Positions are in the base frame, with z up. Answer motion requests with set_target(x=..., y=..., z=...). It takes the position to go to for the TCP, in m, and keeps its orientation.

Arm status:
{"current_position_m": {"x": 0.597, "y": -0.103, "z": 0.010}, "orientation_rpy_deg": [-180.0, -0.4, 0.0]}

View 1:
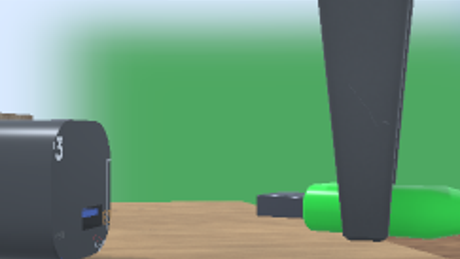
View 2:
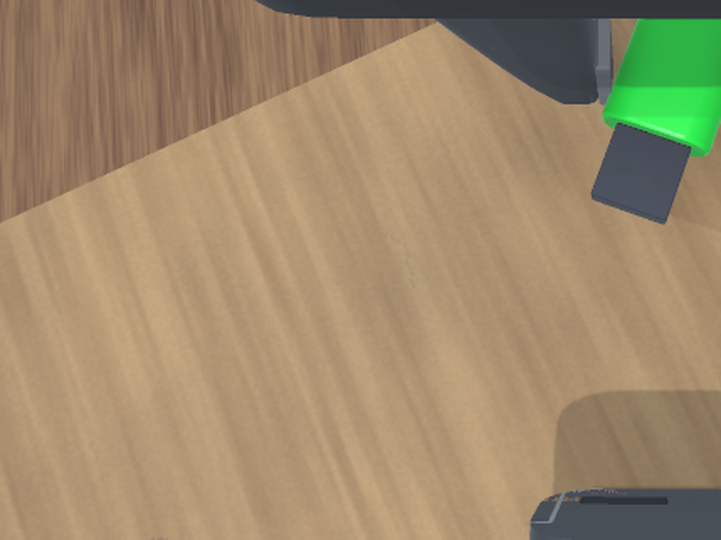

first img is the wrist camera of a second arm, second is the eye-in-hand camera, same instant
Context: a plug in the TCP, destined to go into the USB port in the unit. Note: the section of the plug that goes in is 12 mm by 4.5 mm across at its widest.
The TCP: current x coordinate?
0.597 m
